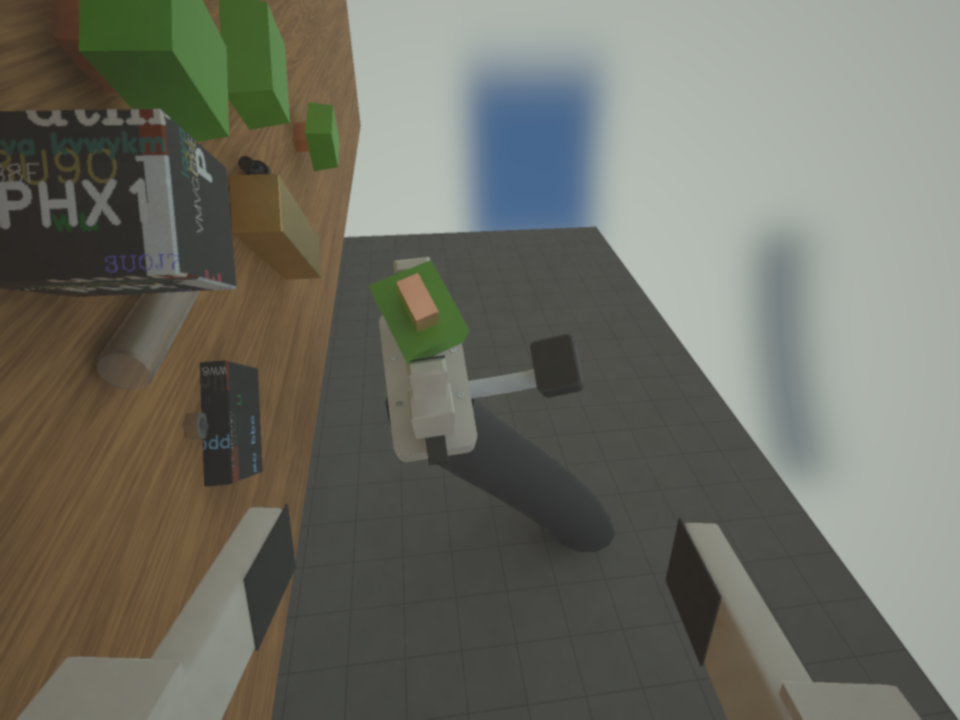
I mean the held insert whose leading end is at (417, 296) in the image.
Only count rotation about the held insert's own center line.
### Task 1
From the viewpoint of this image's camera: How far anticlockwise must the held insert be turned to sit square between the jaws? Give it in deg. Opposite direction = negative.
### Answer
-18
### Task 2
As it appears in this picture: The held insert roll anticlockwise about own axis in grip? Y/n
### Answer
Yes
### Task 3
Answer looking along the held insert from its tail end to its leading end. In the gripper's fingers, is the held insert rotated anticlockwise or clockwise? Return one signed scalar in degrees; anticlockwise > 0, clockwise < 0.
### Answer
-18
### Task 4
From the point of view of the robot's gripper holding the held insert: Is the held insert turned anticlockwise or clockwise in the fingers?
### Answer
Clockwise
